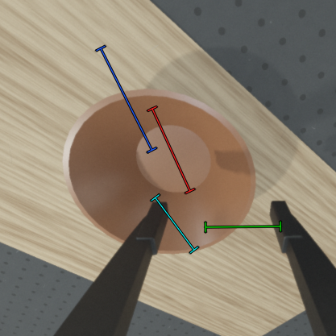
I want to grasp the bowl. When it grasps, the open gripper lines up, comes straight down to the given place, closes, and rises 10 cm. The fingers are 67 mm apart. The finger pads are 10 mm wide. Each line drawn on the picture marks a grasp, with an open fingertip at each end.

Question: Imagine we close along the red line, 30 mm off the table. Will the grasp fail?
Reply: Yes
